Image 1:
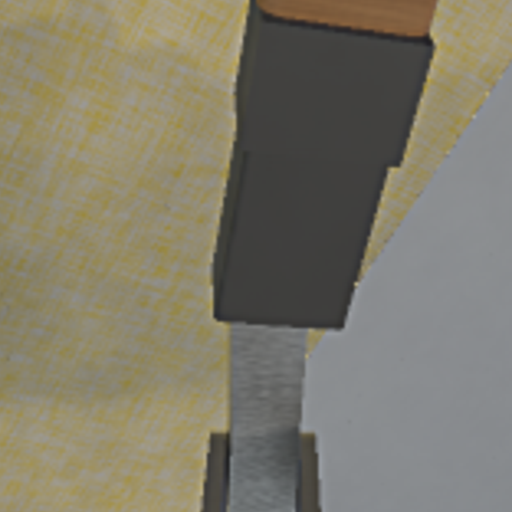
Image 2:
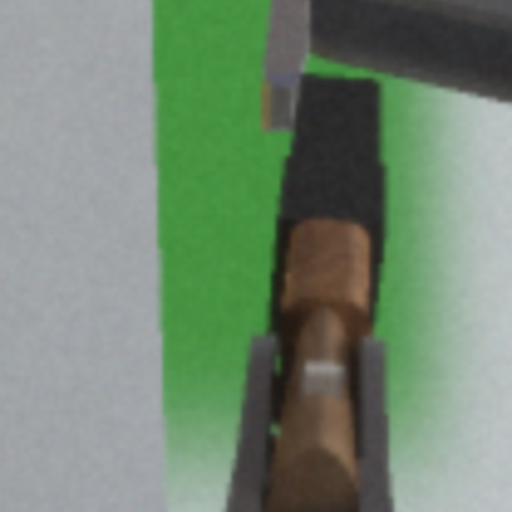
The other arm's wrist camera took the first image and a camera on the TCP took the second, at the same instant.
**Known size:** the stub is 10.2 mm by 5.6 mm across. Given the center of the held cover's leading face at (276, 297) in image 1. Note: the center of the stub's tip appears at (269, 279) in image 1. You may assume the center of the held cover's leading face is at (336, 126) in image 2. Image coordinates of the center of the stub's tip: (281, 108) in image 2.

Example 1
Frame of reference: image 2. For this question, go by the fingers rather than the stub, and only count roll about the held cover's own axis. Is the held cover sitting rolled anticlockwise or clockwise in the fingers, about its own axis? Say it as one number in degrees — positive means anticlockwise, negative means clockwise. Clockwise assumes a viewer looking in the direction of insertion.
-2
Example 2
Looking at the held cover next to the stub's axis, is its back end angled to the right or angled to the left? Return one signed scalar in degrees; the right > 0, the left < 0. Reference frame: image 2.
-1
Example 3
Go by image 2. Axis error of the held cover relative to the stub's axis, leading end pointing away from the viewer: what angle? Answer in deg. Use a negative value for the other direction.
8
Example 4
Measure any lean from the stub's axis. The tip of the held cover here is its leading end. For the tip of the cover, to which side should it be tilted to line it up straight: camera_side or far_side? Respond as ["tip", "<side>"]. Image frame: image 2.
["tip", "camera_side"]
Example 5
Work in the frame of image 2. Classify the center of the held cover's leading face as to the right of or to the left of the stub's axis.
right
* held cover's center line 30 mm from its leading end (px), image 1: (325, 82)
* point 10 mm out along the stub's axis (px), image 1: (271, 218)
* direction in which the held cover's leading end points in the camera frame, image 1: [-0.21, 0.81, 0.55]
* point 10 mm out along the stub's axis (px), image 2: (277, 152)
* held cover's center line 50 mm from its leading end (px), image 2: (320, 350)
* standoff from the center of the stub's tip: 4 mm
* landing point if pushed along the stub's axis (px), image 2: (337, 111)
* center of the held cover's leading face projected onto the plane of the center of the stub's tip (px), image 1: (275, 319)
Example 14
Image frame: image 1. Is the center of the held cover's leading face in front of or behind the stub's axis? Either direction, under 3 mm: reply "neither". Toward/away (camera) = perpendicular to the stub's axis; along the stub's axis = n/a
in front
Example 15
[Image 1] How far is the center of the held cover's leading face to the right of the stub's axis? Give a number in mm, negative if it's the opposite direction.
1
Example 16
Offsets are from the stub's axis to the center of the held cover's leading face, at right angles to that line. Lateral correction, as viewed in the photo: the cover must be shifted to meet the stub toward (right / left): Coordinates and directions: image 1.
Left
